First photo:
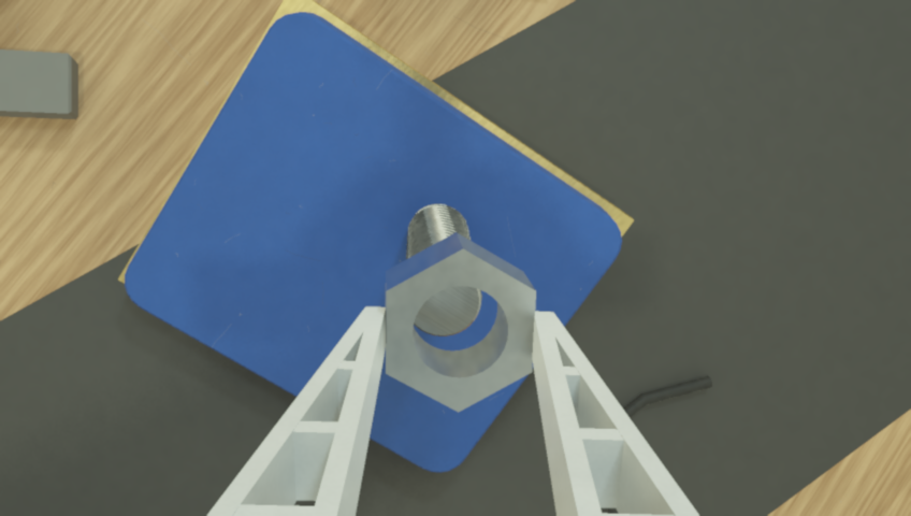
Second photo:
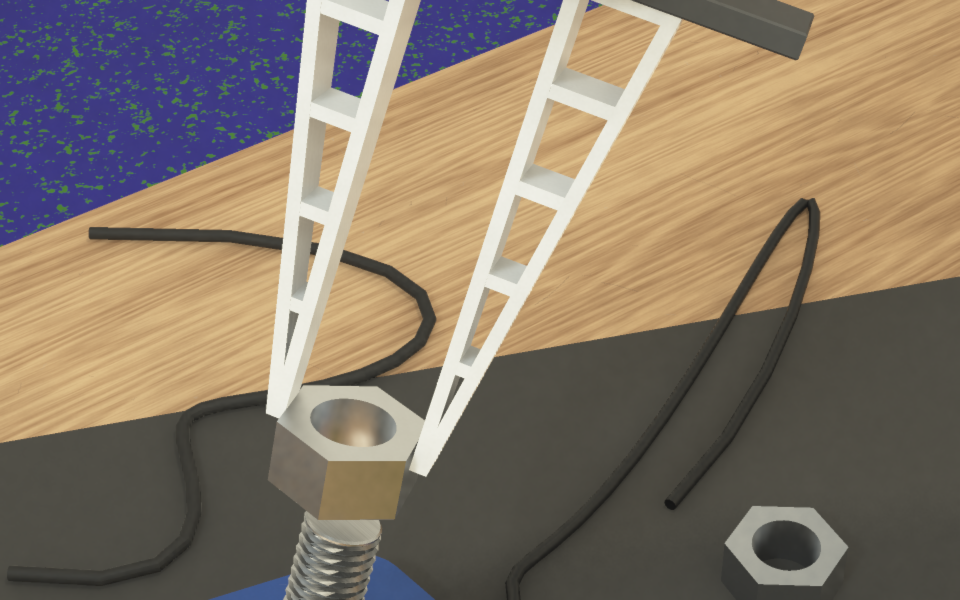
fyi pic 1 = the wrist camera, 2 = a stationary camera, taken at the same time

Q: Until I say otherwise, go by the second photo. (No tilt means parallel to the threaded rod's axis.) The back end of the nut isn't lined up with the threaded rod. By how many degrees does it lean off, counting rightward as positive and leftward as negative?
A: -3°
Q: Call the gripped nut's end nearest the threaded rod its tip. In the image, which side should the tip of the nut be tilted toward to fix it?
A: Left
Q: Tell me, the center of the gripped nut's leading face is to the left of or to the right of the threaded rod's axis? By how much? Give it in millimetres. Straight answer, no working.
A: left, 2.7 mm
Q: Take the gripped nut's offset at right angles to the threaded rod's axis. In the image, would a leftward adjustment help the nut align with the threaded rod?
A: No
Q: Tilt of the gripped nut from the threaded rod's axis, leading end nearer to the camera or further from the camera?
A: further
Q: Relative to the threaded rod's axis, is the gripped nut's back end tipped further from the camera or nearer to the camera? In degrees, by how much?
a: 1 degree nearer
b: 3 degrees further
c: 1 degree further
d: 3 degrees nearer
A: d
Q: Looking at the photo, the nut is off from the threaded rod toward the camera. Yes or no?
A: Yes
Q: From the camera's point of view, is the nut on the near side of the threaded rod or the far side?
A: The near side.
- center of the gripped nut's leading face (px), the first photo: (453, 309)
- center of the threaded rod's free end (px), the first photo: (442, 301)
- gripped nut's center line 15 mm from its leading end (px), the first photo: (459, 329)
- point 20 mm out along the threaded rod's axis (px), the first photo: (444, 331)
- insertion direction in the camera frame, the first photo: [-0.05, -0.30, 0.95]
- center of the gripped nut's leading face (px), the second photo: (343, 481)
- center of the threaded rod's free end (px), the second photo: (344, 520)
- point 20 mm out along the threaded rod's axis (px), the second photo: (362, 451)
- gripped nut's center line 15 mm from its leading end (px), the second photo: (352, 429)
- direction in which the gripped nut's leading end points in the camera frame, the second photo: [-0.18, 0.86, 0.47]
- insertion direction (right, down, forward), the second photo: [-0.24, 0.87, 0.42]
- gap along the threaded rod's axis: 11.9 mm
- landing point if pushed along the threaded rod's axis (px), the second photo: (332, 521)
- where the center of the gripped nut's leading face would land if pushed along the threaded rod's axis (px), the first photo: (452, 292)
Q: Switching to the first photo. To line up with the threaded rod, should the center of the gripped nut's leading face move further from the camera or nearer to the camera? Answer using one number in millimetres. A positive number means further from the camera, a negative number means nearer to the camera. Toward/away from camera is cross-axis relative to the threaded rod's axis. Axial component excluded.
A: 2.2
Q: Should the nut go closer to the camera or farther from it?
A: Farther
